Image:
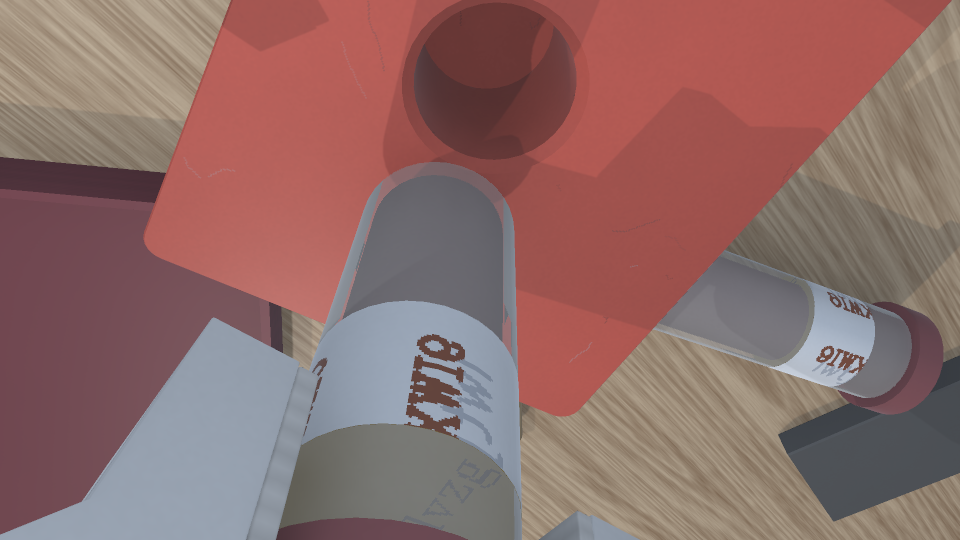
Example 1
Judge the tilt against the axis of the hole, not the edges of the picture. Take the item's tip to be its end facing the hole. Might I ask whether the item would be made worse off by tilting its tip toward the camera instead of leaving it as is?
No

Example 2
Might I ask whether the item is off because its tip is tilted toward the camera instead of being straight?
No

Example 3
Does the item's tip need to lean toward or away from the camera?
It needs to lean toward the camera.

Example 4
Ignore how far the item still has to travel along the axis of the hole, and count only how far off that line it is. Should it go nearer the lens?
Yes

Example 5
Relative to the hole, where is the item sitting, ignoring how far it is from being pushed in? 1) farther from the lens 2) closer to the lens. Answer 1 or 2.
1

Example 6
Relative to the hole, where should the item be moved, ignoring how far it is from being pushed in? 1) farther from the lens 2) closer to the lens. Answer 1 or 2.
2

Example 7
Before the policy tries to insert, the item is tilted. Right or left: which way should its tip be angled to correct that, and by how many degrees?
Left, 3.2 degrees

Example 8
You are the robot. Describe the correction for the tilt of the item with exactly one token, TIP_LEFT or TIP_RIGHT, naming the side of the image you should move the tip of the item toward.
TIP_LEFT

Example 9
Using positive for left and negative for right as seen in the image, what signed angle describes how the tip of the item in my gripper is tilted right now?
-3.2°

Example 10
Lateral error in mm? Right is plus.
-11 mm

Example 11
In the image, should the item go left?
No
